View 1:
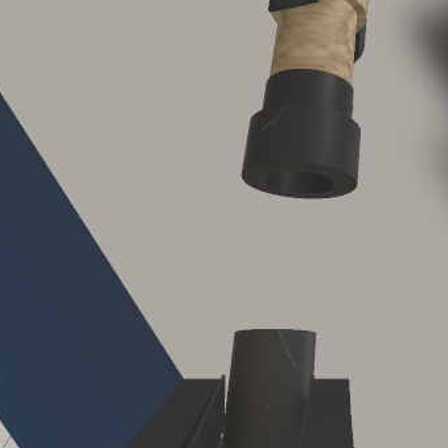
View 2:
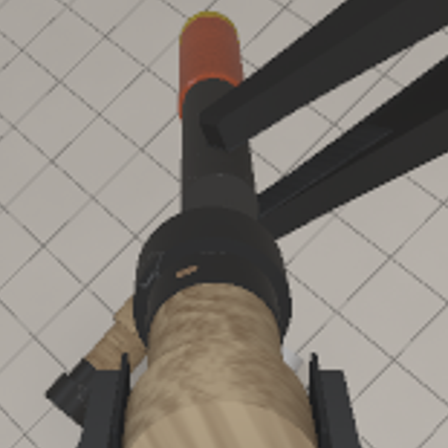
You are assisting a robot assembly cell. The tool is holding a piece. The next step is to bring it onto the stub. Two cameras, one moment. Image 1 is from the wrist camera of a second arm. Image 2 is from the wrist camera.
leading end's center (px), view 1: (299, 182)
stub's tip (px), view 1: (275, 333)
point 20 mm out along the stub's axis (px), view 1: (284, 233)
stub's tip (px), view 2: (219, 210)
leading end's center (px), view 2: (210, 276)
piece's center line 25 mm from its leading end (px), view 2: (214, 344)
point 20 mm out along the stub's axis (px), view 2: (222, 253)
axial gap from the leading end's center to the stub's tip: 32.2 mm
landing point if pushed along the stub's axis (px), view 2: (208, 203)
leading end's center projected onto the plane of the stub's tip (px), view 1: (288, 333)
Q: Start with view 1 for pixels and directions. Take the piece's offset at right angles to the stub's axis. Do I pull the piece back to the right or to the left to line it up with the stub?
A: left
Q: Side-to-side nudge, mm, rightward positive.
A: -2.5 mm
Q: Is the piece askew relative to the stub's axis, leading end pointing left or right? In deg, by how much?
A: 2° left
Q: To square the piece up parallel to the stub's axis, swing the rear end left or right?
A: left
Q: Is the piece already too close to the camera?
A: No
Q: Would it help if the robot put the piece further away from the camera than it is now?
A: No
